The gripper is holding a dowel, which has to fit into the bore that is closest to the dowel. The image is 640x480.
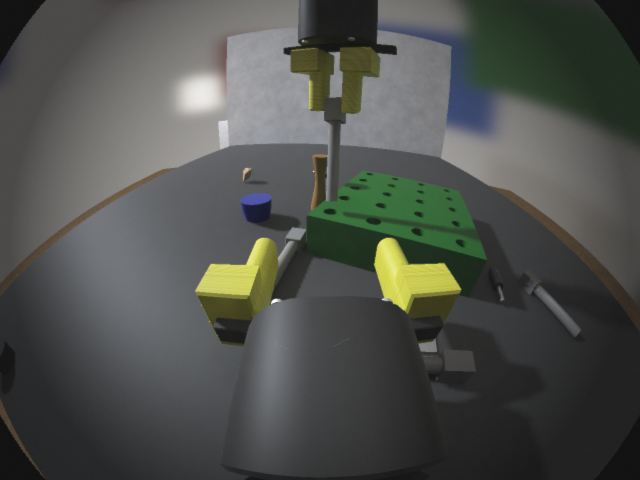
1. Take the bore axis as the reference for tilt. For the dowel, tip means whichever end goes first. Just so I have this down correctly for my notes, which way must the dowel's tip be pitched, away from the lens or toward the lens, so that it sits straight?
Away

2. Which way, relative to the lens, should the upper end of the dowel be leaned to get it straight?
Toward the lens

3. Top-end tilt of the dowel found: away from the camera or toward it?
The top end is tilted 15° away from the camera.
